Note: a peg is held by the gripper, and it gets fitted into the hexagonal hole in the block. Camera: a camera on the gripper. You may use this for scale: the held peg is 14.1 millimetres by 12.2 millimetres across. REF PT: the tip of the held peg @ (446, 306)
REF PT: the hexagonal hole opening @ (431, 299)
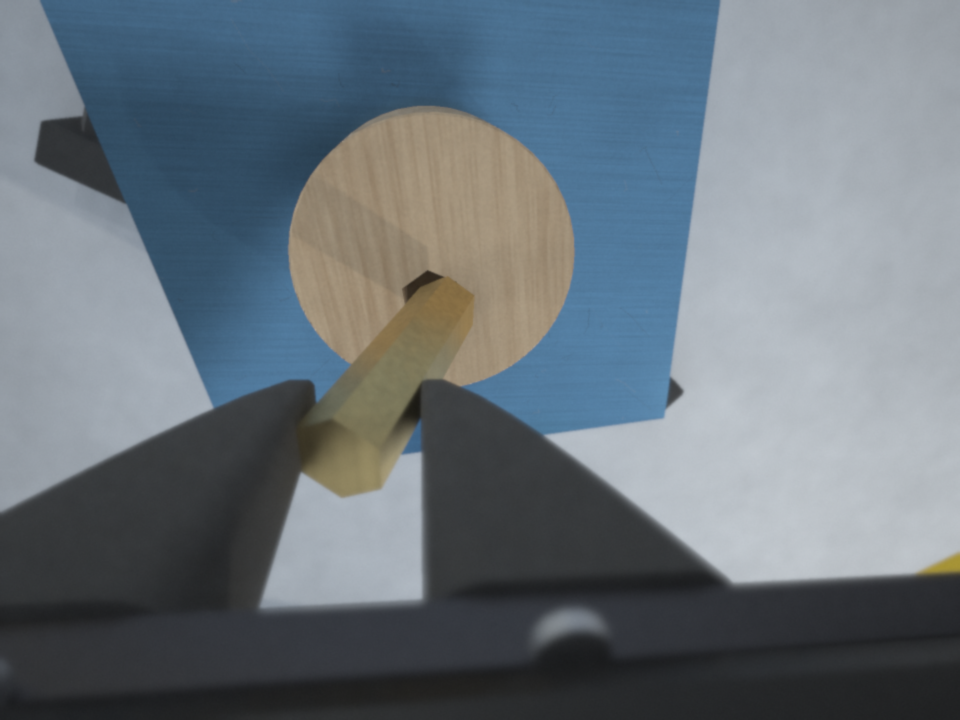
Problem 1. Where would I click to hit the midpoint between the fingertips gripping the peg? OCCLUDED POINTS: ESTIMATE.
(369, 402)
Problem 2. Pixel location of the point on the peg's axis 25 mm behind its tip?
(406, 362)
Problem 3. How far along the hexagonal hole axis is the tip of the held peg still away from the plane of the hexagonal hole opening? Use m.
0.0051 m
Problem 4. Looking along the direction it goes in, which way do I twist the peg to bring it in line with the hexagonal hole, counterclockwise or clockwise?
Twist it 8° counterclockwise.
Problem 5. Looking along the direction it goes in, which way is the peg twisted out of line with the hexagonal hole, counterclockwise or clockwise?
It's twisted 8° clockwise out of line.
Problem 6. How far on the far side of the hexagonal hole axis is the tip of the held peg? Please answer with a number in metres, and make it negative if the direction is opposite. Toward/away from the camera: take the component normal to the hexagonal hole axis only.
-0.0002
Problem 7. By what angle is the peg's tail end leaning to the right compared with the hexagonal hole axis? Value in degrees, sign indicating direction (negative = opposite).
-20
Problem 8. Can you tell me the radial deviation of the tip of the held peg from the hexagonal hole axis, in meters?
0.0032
